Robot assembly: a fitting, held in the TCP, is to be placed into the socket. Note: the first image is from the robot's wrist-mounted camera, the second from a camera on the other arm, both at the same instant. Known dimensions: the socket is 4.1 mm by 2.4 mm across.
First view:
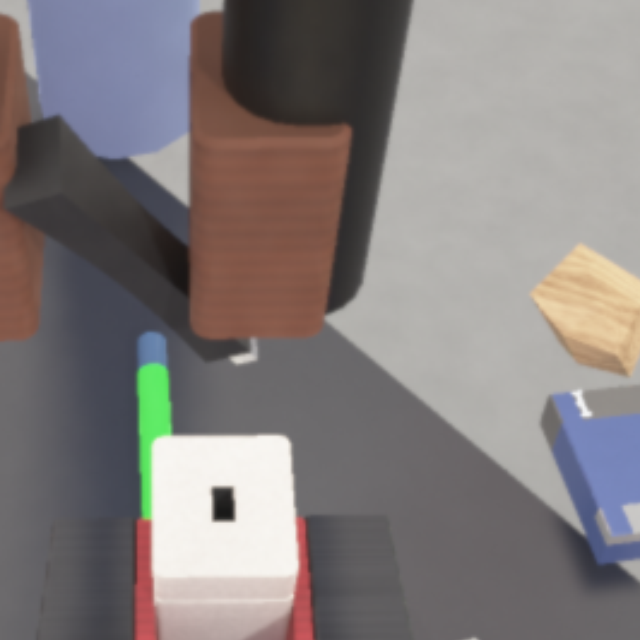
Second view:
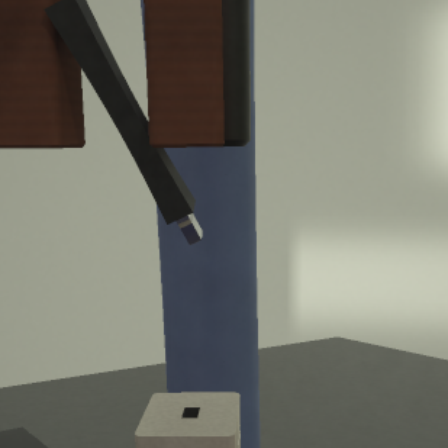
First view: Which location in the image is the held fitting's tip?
(246,343)

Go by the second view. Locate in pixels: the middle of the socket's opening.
(191,412)

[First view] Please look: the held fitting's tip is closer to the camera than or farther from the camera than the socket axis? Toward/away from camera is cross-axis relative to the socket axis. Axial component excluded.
farther

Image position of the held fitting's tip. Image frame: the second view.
(196,238)

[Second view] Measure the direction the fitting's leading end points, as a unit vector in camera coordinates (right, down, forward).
[0.43, 0.83, 0.37]

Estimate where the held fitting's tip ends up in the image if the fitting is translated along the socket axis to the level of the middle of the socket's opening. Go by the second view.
(200,409)

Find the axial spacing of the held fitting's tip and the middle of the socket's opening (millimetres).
29 mm

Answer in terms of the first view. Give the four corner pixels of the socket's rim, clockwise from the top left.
(211,487), (233,487), (234,520), (212,521)

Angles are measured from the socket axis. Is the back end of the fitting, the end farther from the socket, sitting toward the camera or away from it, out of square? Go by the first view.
Toward the camera

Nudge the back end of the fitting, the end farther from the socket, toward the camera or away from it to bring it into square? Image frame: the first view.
Away from it

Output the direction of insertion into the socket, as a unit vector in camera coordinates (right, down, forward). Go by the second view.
[0.01, 0.98, 0.18]

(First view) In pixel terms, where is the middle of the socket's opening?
(223,504)

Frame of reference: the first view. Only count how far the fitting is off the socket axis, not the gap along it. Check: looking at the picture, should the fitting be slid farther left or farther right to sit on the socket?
Farther left

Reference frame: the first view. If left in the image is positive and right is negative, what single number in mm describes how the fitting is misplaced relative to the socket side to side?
-1 mm

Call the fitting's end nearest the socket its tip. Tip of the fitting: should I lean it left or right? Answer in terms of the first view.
Left.

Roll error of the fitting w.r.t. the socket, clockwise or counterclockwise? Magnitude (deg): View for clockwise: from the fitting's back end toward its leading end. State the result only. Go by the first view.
0.0°

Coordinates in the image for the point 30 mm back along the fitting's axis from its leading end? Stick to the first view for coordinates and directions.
(91,212)

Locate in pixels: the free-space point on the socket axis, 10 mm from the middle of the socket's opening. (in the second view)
(189,354)

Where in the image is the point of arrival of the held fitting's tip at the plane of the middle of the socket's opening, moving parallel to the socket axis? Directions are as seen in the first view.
(236,492)

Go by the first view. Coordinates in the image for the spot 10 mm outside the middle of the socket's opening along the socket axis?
(225,458)
